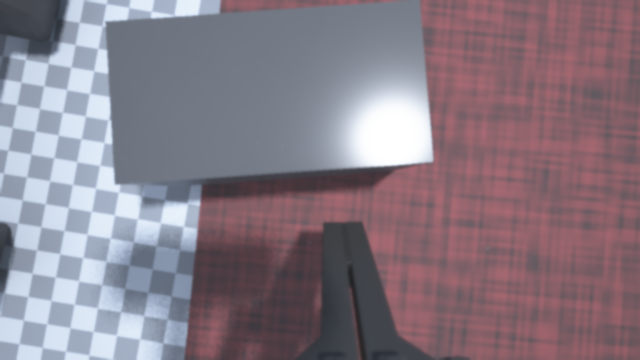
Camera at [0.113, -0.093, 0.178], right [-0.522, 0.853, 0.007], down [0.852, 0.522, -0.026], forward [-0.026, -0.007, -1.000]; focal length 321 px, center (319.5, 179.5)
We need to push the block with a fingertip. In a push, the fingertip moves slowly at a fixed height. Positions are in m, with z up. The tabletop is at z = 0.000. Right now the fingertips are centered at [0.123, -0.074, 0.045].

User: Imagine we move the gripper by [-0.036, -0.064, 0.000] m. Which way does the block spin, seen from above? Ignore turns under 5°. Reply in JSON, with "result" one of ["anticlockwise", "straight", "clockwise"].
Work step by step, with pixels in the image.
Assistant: The push goes from [342, 233] to [256, 78].
In the image, it goes mostly up.
The center of mass is at [278, 110]. Projected to the push's height, it's at [274, 101].
The push's line passes through the center of mass.
Pushing up, through the center of mass, slides it with almost no turn.
Answer: {"result": "straight"}

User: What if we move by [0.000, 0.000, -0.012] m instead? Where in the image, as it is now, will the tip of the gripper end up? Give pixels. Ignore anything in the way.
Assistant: [340, 229]

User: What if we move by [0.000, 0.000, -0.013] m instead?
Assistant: [340, 229]

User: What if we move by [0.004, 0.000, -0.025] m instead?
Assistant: [334, 233]

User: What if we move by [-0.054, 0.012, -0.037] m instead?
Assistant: [409, 148]

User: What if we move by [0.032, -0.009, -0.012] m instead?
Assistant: [286, 281]

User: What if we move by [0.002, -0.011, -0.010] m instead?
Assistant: [318, 220]

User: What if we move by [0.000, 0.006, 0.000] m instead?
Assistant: [354, 240]
